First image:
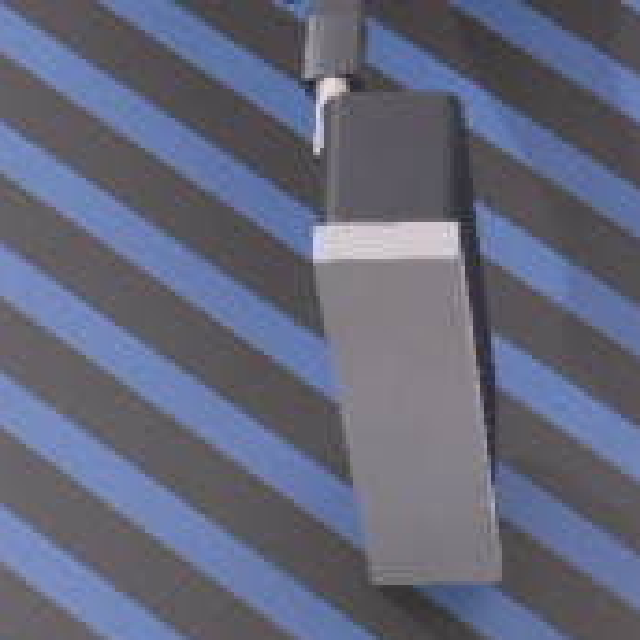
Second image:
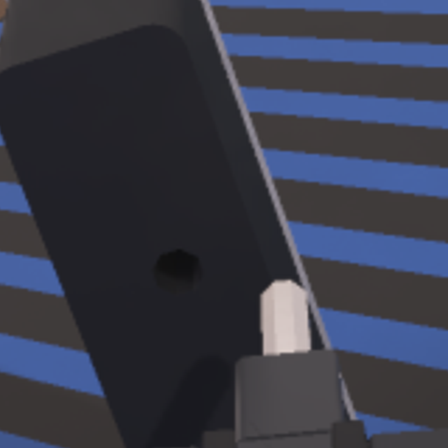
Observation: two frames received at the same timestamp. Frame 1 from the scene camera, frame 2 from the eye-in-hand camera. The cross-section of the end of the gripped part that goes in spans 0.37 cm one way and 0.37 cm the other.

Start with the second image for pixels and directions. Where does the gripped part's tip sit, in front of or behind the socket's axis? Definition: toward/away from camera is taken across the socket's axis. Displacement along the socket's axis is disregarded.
in front
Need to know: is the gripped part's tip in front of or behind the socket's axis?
in front
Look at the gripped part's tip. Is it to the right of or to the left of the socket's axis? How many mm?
9.1 mm right
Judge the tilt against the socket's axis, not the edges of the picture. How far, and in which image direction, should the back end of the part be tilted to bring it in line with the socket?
2° to the right
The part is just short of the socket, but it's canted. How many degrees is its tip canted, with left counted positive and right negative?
-2°
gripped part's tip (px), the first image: (329, 157)
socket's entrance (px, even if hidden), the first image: (397, 208)
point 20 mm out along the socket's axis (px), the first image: (401, 91)
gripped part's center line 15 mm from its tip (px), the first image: (334, 68)
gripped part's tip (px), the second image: (284, 298)
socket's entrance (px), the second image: (177, 272)
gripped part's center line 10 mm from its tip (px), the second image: (287, 363)
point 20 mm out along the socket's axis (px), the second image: (178, 405)
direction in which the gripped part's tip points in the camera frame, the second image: [0.02, -0.26, 0.97]
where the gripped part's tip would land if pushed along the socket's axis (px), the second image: (278, 243)
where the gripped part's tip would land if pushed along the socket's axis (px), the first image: (326, 211)
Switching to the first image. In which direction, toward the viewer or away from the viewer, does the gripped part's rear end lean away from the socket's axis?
toward
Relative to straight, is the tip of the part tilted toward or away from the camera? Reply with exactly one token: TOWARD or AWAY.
AWAY
